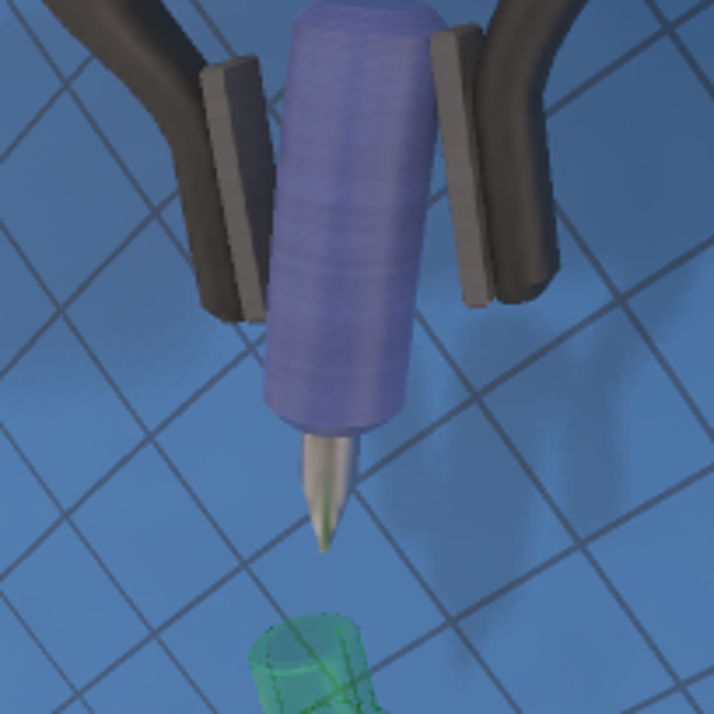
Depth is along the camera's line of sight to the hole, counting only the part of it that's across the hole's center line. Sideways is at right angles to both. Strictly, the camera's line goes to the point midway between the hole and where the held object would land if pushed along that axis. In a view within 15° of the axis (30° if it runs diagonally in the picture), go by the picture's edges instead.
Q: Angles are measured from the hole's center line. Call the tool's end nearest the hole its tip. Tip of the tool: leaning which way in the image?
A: Left

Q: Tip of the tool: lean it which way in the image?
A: Right

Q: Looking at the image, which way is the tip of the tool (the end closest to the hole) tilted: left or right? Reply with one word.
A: left

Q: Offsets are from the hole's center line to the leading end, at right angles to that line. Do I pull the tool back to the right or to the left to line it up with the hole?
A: left

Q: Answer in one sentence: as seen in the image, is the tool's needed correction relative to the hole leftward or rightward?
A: Its needed correction is leftward.

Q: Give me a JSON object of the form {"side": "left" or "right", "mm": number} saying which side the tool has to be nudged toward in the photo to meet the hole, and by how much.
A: {"side": "left", "mm": 4.4}

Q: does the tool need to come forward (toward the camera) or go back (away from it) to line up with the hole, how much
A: forward, 8.6 mm

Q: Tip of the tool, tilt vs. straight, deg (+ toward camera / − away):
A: -7.8°
